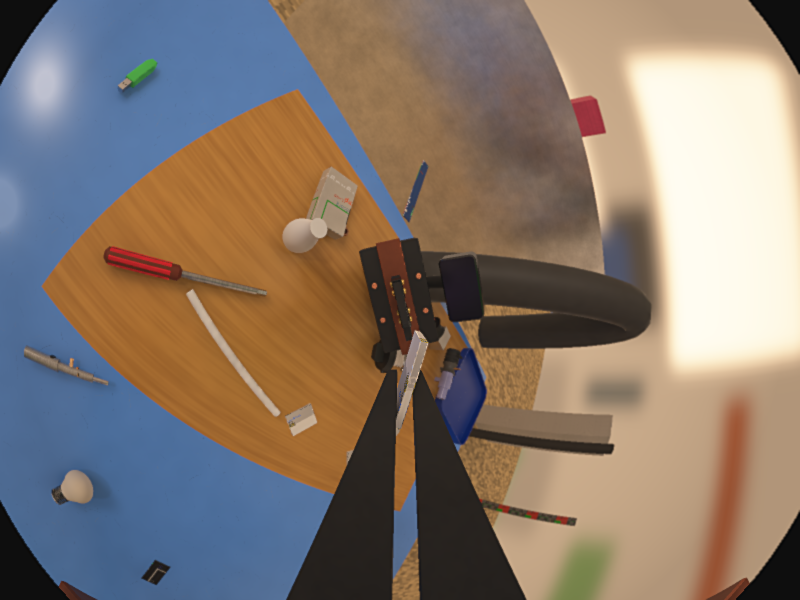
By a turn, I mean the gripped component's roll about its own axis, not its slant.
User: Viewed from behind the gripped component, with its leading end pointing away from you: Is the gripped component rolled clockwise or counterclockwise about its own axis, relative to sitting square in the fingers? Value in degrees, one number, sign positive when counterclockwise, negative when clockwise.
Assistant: -16.4
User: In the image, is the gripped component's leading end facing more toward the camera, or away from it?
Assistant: Away
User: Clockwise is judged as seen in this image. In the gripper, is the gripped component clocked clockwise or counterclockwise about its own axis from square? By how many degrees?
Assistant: 16.4 deg clockwise
